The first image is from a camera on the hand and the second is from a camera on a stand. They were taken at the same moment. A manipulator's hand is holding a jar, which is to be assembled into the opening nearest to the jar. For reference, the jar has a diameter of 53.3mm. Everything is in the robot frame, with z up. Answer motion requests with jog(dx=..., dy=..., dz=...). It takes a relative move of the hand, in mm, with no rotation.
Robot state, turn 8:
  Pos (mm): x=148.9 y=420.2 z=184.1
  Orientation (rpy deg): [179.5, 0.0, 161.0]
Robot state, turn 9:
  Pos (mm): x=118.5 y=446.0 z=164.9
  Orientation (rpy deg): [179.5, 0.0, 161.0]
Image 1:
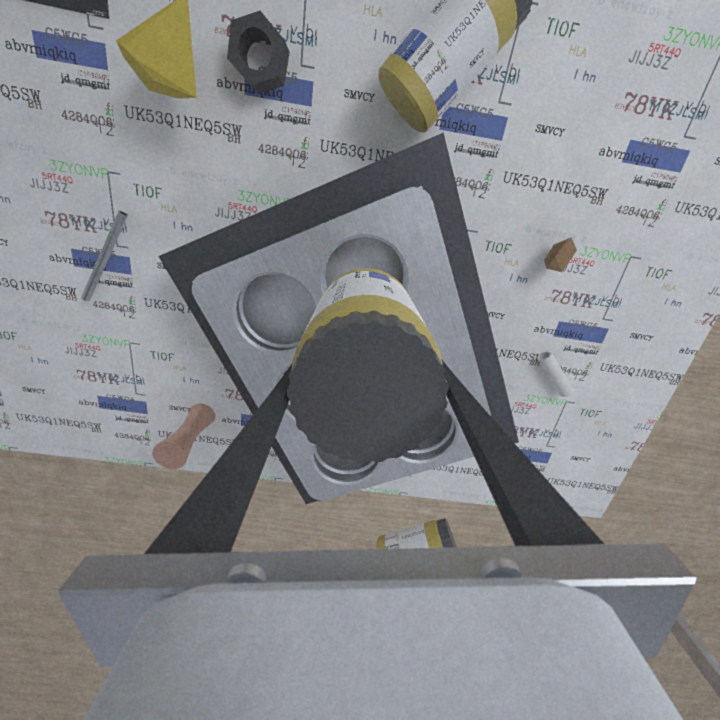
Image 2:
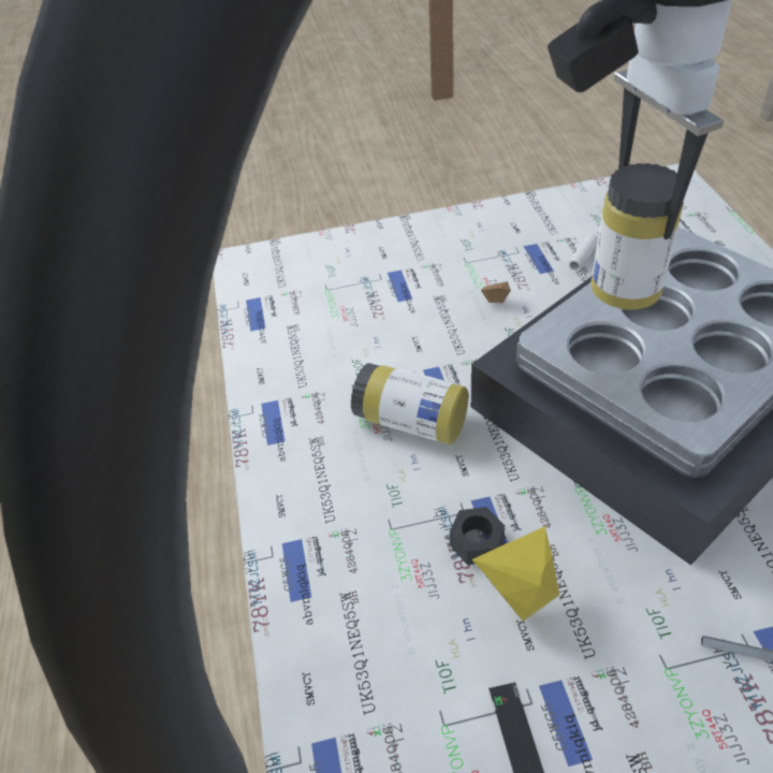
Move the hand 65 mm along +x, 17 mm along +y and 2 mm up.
jog(dx=65.0, dy=17.0, dz=2.0)

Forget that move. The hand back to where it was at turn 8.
jog(dx=30.4, dy=-25.8, dz=19.2)
